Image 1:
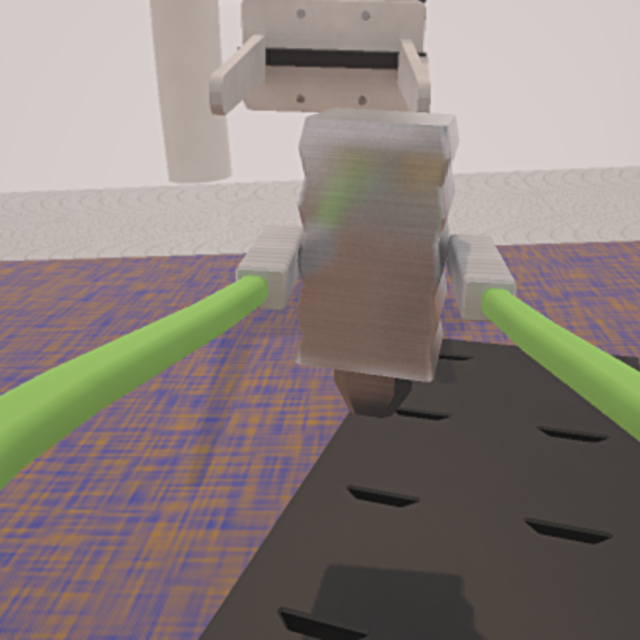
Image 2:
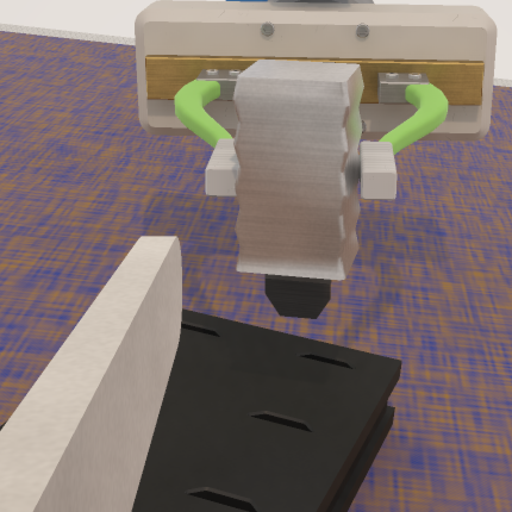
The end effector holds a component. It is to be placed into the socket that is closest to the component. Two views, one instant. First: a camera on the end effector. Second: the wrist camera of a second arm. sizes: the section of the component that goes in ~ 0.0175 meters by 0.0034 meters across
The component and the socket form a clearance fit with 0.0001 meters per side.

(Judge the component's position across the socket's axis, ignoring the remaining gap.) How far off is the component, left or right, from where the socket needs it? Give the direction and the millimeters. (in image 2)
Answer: 1.4 mm right

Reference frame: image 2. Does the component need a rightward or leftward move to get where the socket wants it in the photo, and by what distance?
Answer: Leftward, 1.4 mm

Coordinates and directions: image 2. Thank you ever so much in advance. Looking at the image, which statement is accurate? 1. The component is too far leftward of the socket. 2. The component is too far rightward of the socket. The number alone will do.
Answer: 2

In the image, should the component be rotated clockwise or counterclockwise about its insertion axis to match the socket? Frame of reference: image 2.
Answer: clockwise

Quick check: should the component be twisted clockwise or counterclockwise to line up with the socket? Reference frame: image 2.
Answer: clockwise

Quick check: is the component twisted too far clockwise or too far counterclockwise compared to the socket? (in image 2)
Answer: counterclockwise

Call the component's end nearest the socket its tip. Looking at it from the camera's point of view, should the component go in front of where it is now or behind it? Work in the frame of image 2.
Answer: front

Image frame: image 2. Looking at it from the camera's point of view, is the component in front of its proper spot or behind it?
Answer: behind

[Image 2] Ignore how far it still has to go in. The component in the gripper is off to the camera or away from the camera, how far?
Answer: Away from the camera, 7.5 mm.

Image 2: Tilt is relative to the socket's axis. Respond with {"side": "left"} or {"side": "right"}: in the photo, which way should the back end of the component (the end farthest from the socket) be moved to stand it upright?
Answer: {"side": "right"}

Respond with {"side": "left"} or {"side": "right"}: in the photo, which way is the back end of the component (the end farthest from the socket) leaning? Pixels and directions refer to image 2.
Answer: {"side": "left"}
